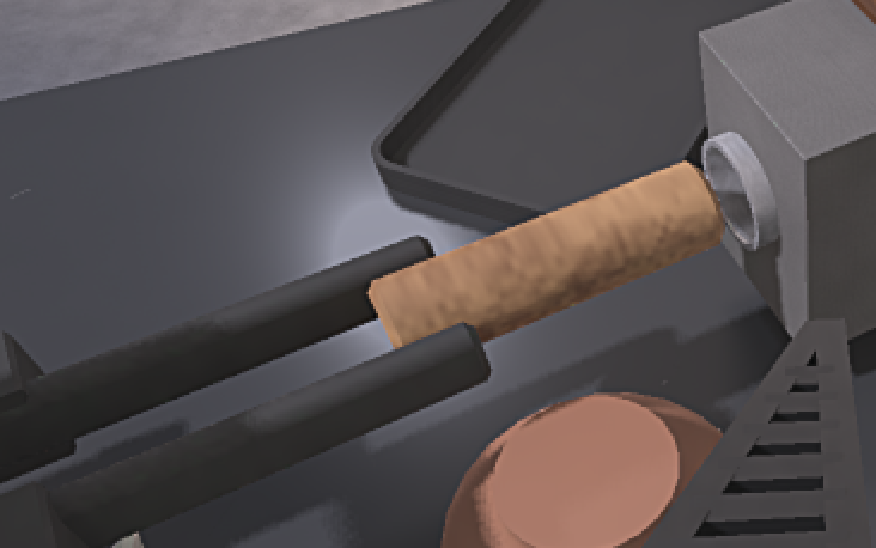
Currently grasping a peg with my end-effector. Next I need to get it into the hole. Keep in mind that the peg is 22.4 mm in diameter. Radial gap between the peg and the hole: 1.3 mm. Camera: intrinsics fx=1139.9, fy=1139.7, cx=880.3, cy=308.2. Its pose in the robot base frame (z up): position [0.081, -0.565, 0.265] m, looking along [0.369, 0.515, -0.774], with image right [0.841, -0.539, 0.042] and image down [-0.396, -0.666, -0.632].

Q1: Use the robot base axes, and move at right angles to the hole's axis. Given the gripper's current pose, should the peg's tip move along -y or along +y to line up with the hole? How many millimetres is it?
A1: 0.0 mm

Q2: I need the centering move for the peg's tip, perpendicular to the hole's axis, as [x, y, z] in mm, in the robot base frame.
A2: [0.0, 0.0, -1.2]

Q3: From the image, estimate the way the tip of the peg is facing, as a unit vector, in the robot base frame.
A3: [1.00, 0.00, 0.00]

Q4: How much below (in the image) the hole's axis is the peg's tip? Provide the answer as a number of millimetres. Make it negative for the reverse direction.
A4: -0.9

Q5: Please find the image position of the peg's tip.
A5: [707, 201]

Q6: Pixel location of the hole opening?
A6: [729, 195]

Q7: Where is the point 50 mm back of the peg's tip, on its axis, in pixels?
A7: [515, 278]

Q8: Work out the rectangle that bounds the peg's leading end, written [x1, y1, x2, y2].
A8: [690, 166, 724, 234]

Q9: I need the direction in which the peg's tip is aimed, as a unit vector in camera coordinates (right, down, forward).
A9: [0.84, -0.40, 0.37]

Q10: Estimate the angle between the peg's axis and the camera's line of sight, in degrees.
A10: 74 deg

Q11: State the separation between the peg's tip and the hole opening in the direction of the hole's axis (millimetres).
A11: 6.1 mm

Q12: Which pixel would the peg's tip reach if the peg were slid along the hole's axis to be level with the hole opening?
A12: [729, 192]

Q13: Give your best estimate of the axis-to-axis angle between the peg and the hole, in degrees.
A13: 0 deg
